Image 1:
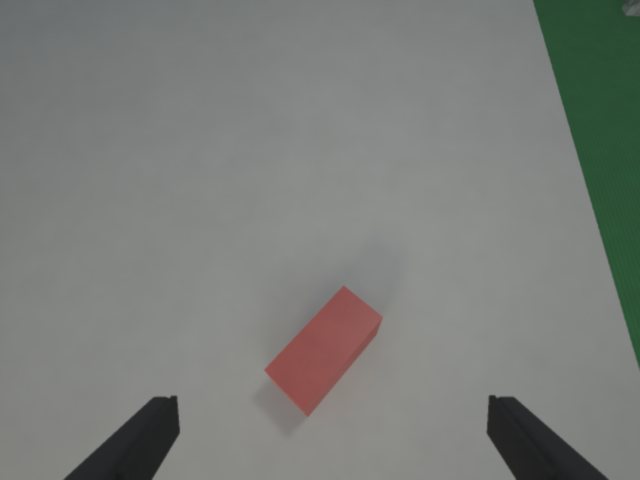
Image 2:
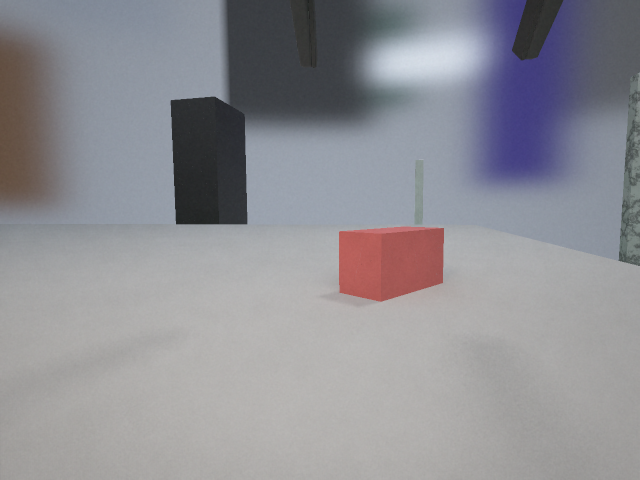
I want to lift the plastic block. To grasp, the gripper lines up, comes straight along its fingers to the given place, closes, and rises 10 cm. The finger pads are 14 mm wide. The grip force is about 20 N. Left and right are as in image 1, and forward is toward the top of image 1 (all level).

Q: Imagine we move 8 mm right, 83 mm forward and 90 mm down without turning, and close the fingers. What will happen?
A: It slips out of the fingers as they lift.

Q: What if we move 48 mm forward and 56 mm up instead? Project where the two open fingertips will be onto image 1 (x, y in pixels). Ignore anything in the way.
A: (139, 193) and (522, 187)

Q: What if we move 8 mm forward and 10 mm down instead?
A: (193, 391) and (471, 391)

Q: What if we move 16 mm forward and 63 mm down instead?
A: (231, 392) and (432, 392)
